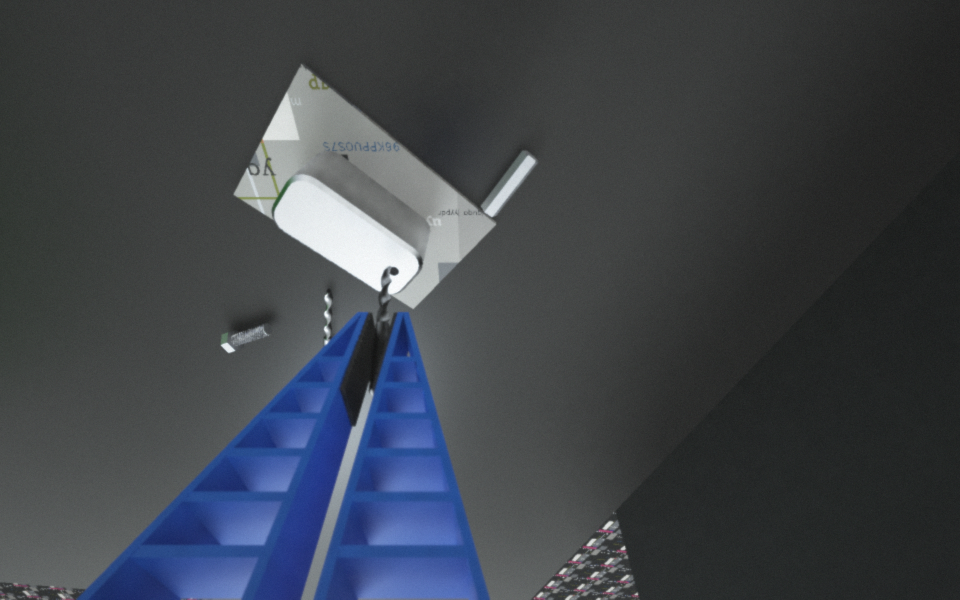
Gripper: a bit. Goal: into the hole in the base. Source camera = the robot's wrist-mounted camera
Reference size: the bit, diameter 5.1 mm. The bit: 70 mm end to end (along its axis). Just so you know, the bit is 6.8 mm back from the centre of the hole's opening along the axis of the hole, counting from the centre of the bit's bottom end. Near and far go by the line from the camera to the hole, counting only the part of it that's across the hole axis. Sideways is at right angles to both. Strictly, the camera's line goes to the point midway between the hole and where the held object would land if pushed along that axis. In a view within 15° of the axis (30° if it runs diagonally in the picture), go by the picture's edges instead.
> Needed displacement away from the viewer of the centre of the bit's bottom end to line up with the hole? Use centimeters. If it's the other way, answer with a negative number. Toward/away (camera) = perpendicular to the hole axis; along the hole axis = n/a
0.46
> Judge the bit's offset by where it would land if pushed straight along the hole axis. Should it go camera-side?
No.
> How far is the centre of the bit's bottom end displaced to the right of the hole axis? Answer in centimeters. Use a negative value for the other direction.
-0.29
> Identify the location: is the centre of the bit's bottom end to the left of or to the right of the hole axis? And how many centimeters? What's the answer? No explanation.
0.29 cm left
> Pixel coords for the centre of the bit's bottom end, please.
(387, 269)
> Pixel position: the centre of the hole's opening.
(393, 271)
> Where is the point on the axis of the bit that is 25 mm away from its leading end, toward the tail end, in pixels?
(384, 302)
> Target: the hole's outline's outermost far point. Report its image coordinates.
(392, 275)
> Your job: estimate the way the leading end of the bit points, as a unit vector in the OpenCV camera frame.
[-0.14, -0.60, 0.79]
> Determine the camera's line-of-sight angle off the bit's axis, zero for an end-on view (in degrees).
32.4
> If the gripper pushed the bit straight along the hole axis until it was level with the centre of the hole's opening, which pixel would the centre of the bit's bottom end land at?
(390, 261)
